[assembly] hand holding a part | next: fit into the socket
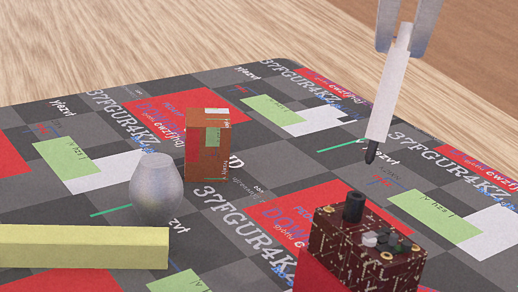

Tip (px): (367, 164)
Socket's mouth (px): (356, 195)
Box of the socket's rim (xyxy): [351, 192, 361, 198]
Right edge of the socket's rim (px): (361, 196)
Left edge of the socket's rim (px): (351, 194)
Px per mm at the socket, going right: 2.1
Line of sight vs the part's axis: 85 degrees
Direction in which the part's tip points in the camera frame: [-0.25, 0.96, 0.11]
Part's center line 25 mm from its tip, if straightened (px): (379, 115)
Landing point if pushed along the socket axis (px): (360, 193)
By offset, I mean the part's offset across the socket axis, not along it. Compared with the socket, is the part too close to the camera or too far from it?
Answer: Too far
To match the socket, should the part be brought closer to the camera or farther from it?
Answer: Closer
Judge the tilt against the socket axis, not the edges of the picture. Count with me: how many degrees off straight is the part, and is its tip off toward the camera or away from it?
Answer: 19 degrees, toward the camera.
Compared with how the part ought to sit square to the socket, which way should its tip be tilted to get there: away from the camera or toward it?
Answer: Away from the camera
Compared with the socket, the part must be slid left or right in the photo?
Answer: Left
